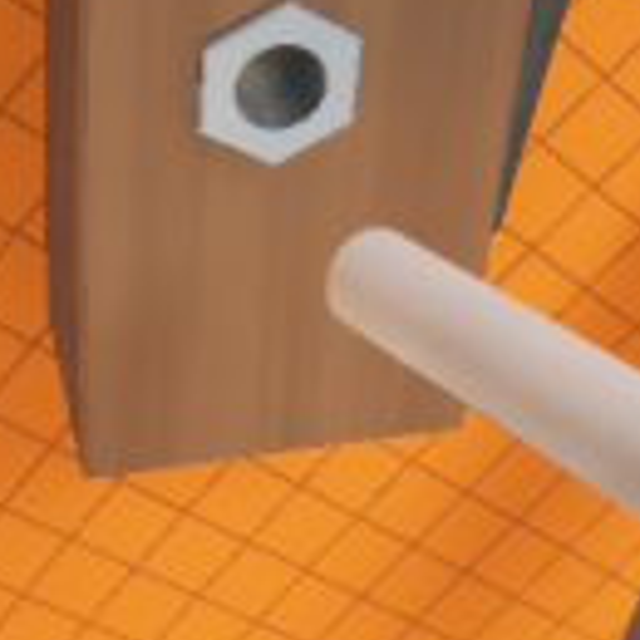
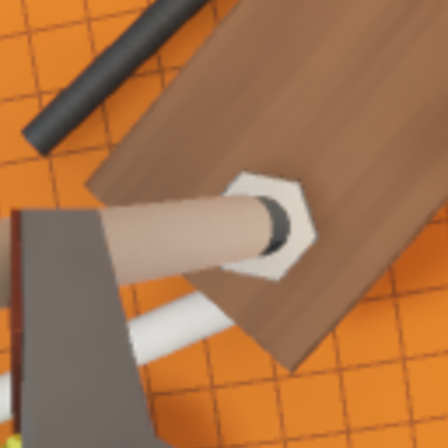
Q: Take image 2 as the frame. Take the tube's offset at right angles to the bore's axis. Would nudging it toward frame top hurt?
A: Yes

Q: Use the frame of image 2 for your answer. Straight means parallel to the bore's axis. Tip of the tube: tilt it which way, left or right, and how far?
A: 20° to the left
